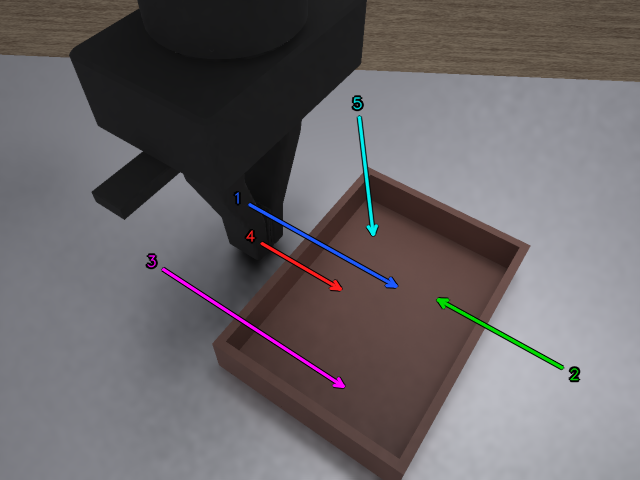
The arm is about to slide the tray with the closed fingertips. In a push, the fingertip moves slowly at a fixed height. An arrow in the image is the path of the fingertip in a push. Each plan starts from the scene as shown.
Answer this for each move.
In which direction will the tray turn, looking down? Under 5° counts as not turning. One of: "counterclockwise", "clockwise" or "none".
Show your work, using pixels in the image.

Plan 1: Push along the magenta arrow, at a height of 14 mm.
Center of mass: (379, 307)
Path: (163, 269) to (343, 386)
Looking along the push, its line passes 44 mm right of the center of mass.
Pushing on the right turns it counterclockwise.
Answer: counterclockwise

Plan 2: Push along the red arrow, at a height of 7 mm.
Center of mass: (379, 307)
Path: (262, 243) to (339, 288)
Looking along the push, its line passes 2 mm right of the center of mass.
That leaves almost no lever to turn it.
Answer: none
